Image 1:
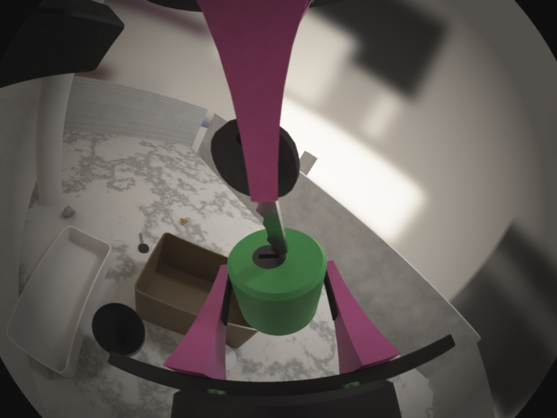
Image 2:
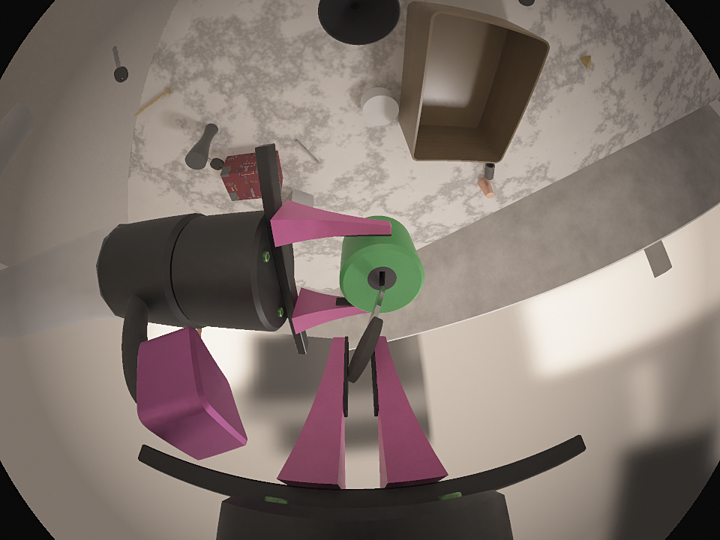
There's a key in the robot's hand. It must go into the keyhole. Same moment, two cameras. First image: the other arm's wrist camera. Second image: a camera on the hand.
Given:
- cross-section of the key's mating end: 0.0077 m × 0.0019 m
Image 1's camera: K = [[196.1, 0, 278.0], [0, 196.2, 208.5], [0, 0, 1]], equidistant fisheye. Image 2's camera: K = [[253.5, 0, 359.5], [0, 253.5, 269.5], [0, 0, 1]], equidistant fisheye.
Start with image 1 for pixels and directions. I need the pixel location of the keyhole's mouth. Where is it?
[269, 256]
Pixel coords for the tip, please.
[279, 252]
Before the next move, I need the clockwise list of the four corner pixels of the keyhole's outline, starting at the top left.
[258, 254], [279, 253], [279, 258], [258, 258]
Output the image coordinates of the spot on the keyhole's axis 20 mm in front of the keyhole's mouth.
[265, 214]
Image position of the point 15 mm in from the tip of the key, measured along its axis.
[273, 230]
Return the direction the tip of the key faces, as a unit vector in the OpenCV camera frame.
[0.16, 0.69, 0.71]
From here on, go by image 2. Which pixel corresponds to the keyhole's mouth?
[382, 278]
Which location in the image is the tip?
[382, 287]
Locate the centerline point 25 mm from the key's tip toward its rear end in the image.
[373, 319]
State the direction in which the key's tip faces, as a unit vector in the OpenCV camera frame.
[0.22, -0.42, 0.88]
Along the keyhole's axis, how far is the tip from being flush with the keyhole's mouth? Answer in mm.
1.2 mm
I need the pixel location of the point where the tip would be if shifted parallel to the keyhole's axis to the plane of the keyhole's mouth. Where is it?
[382, 286]
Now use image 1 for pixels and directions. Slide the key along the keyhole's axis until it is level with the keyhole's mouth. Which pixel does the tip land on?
[279, 254]
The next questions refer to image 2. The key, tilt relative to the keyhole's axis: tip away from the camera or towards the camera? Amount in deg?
10° away
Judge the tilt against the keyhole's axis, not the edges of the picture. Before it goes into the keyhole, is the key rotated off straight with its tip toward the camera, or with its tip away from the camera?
It's rotated with its tip away from the camera.
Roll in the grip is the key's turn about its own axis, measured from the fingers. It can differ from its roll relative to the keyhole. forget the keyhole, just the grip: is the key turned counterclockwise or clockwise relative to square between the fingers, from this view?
clockwise
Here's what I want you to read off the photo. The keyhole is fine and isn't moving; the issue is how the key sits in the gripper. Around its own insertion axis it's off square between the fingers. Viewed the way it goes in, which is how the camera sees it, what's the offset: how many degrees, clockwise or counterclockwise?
23 degrees clockwise
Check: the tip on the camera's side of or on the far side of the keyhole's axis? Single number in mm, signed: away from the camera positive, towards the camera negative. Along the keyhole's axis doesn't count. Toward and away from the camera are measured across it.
4.4
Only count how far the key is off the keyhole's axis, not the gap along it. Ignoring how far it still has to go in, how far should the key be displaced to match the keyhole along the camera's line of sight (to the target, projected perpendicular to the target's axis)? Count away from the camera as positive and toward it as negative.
-4.4 mm
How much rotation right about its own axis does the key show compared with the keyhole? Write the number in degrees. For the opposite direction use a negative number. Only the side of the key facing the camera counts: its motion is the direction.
22
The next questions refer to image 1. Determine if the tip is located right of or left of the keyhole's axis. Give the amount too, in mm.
4.4 mm right
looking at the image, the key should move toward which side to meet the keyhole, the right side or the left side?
the left side
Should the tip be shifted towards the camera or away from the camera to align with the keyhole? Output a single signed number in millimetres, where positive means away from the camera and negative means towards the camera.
-0.4
